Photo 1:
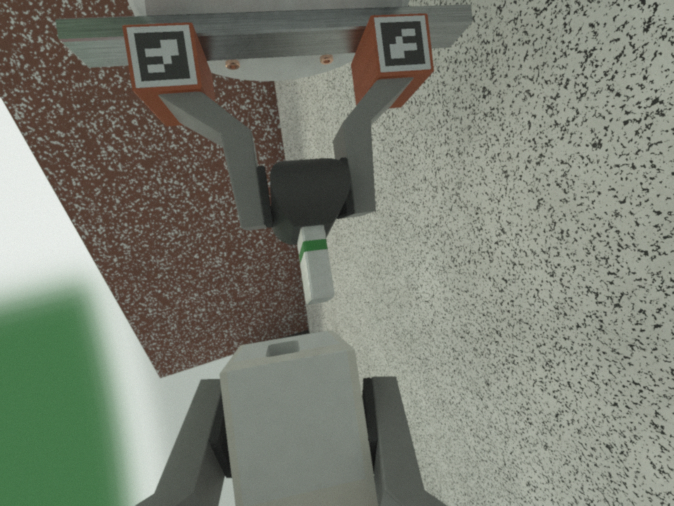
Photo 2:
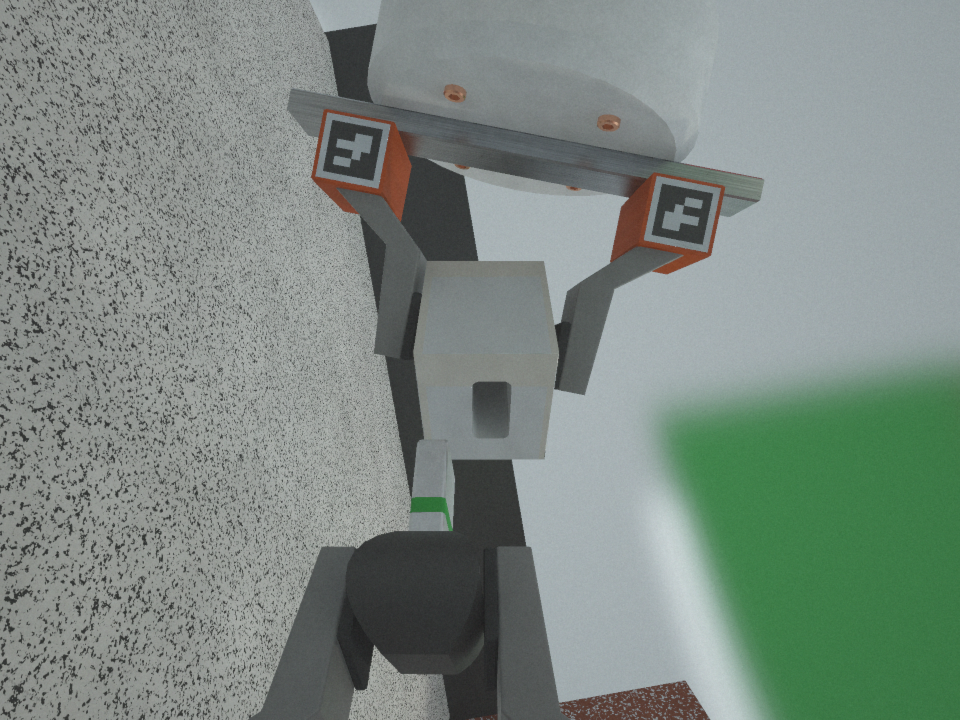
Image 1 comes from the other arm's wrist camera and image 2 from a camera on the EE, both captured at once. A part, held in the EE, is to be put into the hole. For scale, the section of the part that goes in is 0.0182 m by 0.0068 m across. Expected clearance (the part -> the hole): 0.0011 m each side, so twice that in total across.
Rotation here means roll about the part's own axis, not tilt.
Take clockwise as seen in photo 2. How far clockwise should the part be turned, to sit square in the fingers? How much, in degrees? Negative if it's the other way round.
2
